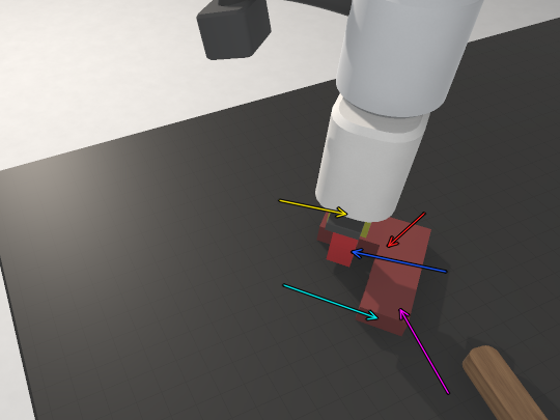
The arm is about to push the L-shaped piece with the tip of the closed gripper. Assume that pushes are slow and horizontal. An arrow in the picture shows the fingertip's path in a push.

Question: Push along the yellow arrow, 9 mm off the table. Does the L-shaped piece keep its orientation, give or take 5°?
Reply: No.
